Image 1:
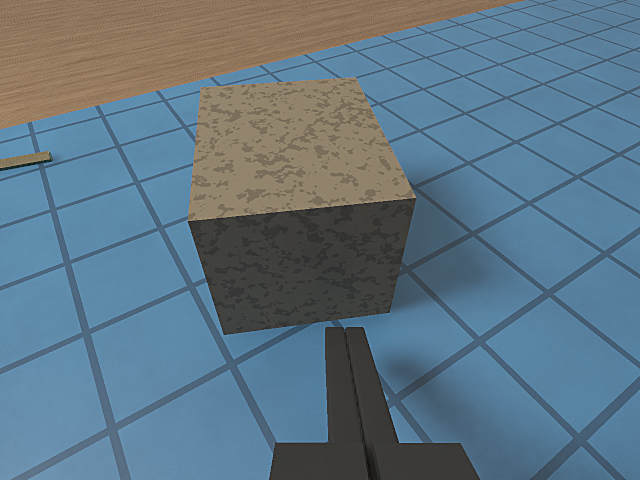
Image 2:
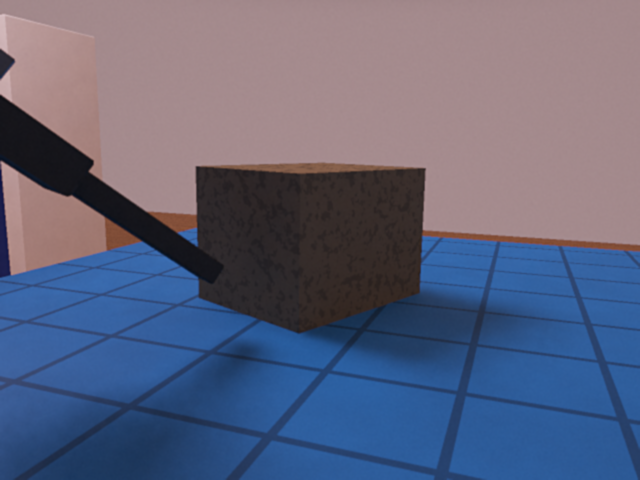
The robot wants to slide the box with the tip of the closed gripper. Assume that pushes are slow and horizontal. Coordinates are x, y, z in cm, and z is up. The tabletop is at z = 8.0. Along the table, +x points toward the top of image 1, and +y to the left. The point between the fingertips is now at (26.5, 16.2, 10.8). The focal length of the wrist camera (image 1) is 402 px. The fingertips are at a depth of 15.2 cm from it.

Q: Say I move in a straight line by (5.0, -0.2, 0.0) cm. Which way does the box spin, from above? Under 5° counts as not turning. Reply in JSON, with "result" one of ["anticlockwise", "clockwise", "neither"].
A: {"result": "anticlockwise"}

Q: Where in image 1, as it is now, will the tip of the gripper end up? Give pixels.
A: (344, 243)

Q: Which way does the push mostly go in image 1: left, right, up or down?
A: up

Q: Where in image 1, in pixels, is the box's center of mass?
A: (293, 198)
